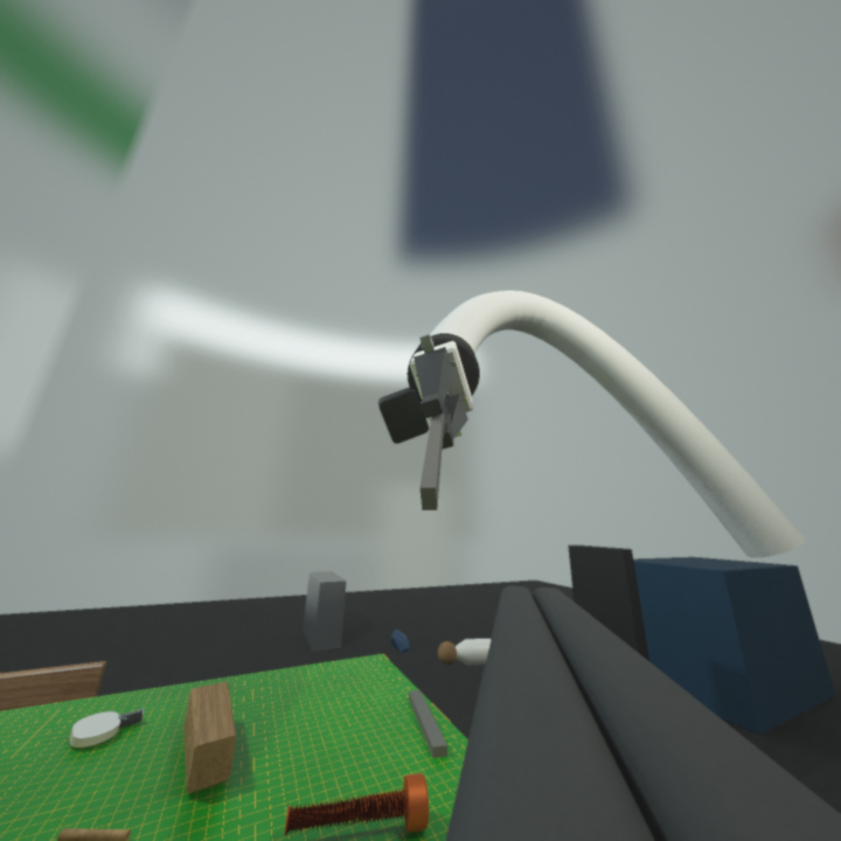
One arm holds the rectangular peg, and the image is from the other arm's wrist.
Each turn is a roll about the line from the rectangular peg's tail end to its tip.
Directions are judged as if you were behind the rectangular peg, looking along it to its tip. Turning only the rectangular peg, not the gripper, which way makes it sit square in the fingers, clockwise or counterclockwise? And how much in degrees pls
clockwise, 14.3°

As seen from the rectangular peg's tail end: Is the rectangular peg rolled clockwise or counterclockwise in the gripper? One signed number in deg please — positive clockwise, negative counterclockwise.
-14.3

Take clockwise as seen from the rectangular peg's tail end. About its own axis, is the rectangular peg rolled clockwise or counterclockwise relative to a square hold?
counterclockwise
